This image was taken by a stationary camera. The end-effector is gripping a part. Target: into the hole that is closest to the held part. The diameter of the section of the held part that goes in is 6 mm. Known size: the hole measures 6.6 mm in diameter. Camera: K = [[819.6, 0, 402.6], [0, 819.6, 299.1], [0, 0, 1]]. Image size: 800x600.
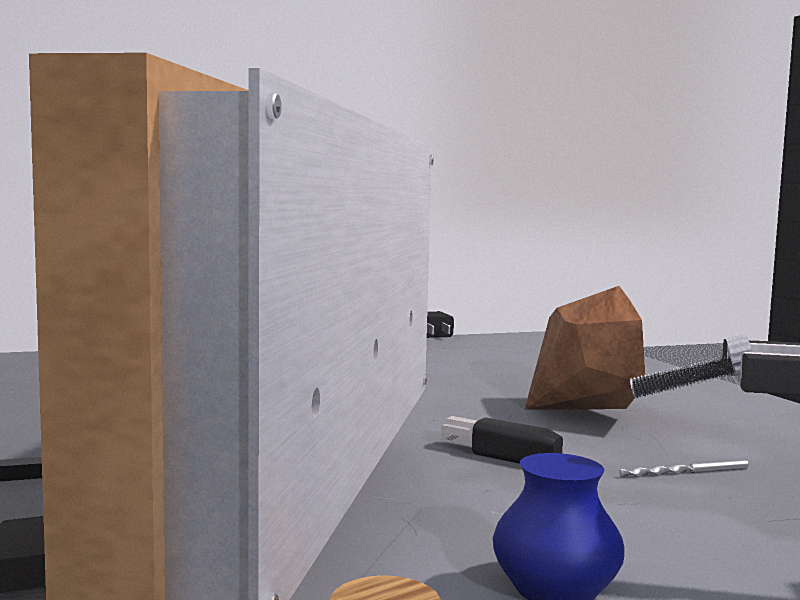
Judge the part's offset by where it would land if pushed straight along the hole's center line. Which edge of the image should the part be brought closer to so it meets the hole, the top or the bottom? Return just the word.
top

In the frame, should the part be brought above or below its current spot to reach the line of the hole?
Above

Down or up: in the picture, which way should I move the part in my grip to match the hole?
up

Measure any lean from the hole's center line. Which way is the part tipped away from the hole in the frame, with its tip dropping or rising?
dropping

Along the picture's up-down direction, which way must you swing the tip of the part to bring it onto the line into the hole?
Upward

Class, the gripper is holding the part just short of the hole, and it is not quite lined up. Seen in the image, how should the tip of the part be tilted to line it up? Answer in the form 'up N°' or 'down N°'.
up 17°

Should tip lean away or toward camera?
toward

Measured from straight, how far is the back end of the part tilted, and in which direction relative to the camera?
13°, toward the camera
